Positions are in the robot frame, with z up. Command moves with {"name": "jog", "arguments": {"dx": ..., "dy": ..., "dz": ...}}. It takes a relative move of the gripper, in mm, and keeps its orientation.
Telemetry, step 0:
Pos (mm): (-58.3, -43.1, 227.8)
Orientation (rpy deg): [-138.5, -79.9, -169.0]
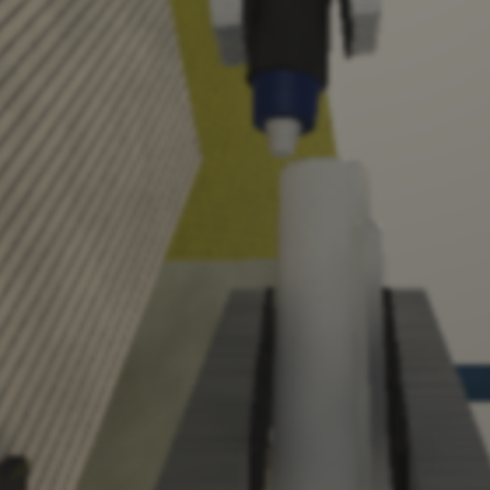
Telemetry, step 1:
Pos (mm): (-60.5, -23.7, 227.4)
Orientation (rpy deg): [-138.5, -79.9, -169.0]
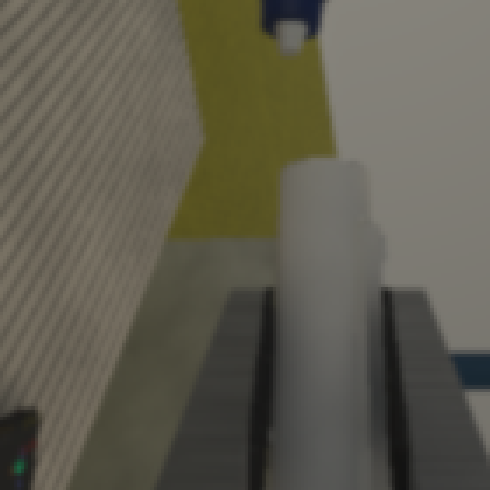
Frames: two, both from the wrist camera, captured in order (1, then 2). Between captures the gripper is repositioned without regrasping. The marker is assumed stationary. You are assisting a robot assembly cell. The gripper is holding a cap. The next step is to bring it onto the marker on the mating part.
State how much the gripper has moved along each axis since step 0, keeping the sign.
(-2.2, 19.4, -0.4)
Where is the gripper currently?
(-60.5, -23.7, 227.4)
